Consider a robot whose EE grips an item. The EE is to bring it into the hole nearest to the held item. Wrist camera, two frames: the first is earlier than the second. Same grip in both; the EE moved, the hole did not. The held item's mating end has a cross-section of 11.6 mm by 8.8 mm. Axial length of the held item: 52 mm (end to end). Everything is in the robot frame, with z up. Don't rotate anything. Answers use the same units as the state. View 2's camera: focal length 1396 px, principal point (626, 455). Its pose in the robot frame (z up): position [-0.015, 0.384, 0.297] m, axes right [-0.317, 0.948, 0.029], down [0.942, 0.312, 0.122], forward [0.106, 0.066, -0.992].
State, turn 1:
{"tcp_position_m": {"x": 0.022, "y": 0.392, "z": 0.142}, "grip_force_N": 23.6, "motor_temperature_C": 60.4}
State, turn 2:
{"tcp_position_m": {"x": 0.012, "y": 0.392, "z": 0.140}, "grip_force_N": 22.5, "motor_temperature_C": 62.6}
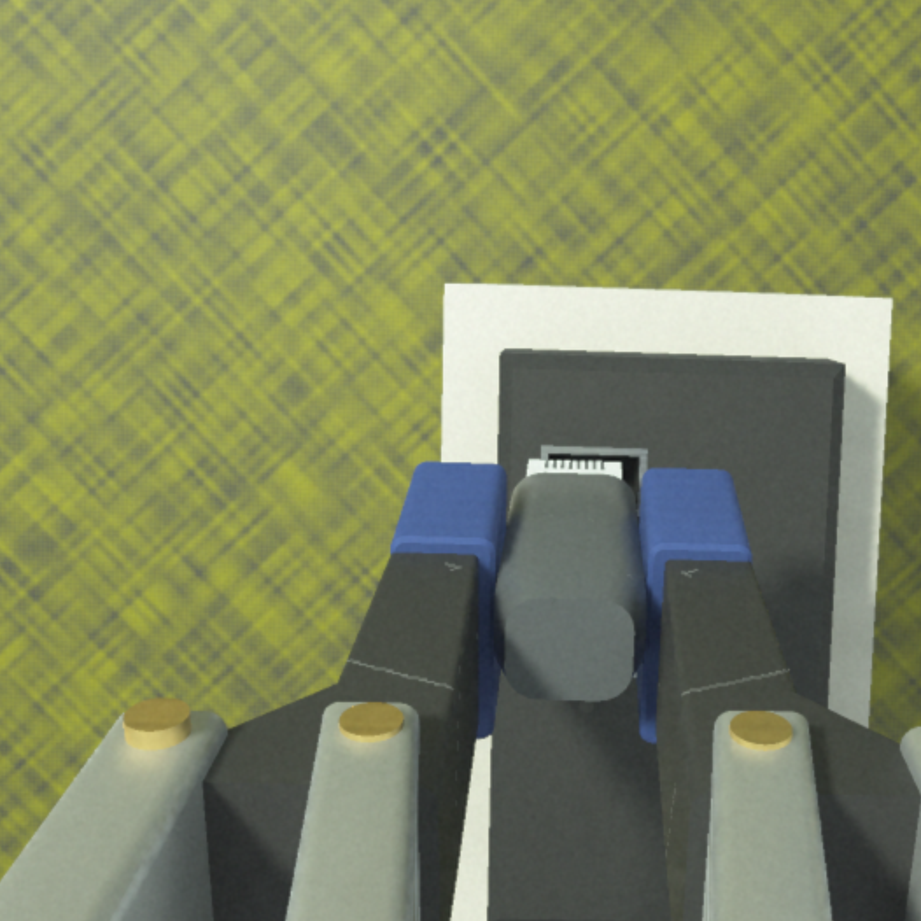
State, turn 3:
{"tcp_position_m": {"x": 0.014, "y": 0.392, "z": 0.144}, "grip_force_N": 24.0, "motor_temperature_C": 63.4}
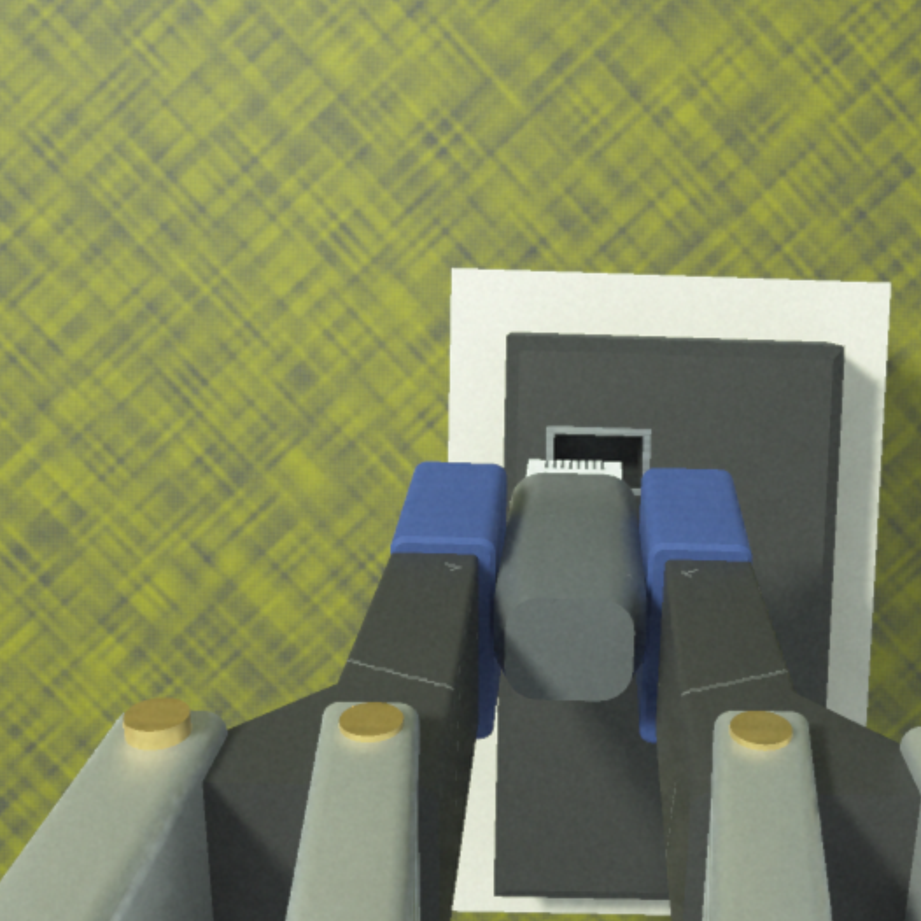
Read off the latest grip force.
24.0 N

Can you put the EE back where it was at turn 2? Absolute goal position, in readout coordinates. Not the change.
{"x": 0.012, "y": 0.392, "z": 0.140}

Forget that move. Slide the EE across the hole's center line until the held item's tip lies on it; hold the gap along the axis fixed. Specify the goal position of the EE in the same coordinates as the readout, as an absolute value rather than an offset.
{"x": 0.012, "y": 0.395, "z": 0.144}
